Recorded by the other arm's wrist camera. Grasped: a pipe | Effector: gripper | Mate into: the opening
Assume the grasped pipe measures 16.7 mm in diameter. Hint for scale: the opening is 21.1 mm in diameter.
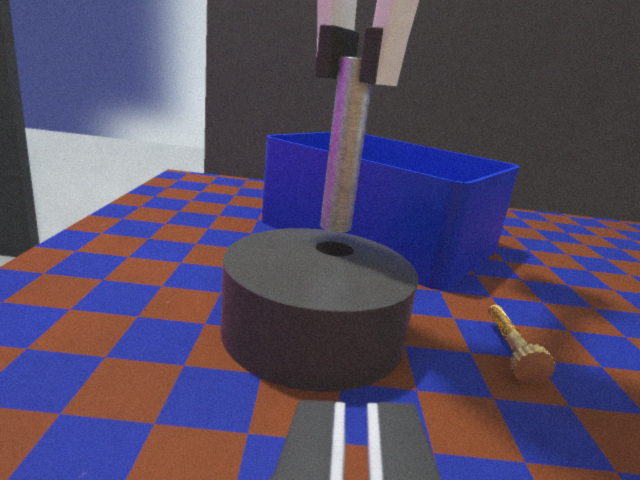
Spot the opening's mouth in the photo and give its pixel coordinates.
(334, 248)
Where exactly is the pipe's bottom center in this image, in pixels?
(335, 226)
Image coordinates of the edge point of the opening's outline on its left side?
(315, 246)
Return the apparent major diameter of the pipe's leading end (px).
31
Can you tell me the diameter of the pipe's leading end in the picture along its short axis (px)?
10
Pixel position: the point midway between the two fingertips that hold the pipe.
(355, 81)
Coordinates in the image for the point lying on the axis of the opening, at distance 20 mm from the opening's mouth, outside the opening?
(339, 213)
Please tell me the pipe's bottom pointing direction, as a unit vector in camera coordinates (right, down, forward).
[-0.11, 0.93, 0.35]
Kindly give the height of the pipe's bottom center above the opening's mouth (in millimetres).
12.7
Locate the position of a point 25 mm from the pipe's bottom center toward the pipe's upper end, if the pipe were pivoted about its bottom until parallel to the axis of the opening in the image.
(341, 181)
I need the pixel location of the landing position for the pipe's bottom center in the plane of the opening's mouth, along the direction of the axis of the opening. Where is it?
(332, 248)
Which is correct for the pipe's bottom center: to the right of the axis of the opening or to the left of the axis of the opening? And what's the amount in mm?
1.1 mm left
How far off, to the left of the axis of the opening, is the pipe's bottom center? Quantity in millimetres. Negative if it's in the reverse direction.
1.1
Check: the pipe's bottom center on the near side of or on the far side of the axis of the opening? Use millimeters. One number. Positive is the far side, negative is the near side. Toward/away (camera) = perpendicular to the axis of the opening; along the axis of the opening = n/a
-0.6
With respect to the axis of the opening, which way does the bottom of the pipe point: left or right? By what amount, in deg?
0 deg
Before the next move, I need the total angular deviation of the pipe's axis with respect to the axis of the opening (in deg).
0
